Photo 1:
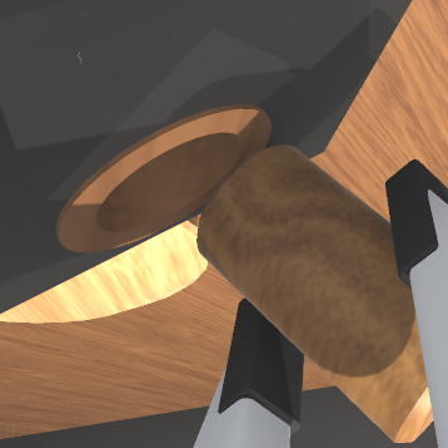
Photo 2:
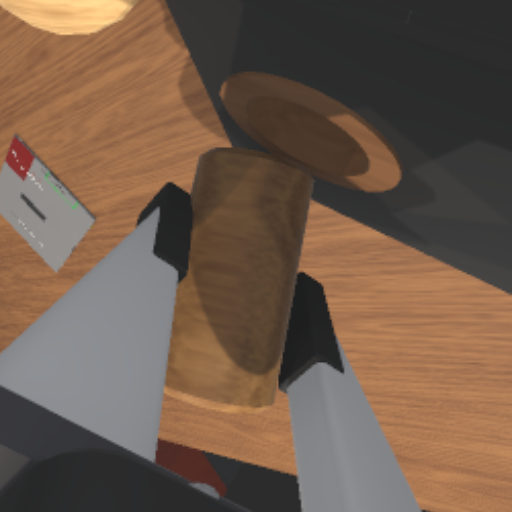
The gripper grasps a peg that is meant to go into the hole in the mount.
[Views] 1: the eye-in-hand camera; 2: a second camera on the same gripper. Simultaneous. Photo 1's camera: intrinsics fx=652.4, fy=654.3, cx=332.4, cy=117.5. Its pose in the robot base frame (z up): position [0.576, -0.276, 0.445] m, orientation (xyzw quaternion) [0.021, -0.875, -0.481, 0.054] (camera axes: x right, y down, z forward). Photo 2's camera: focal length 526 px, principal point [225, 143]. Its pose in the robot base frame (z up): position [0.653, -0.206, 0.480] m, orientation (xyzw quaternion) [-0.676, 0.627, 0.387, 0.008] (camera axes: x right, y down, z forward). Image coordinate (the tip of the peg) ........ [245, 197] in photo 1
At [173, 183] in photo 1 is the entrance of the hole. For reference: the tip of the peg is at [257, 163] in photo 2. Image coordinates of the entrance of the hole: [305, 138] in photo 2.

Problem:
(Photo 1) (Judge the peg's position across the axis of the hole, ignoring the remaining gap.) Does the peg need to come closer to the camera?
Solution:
Yes.
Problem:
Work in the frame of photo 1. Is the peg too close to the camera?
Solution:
No.
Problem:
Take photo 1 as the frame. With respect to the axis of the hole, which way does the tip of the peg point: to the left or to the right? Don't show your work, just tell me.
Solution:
left
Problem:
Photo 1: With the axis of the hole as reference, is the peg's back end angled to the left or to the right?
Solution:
right
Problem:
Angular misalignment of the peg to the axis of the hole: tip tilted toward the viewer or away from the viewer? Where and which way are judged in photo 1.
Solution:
away
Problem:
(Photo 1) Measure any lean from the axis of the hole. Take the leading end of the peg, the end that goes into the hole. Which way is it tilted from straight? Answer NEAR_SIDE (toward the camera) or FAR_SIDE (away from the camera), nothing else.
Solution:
FAR_SIDE
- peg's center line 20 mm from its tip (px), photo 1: [312, 255]
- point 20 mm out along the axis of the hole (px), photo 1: [227, 272]
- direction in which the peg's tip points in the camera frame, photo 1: [-0.73, -0.53, 0.43]
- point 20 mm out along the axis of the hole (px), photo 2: [262, 214]
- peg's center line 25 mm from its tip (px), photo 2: [237, 260]
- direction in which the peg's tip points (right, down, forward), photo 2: [0.21, -0.95, 0.24]
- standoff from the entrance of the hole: 5.1 mm
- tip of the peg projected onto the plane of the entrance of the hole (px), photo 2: [267, 146]
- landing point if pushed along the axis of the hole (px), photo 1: [233, 178]
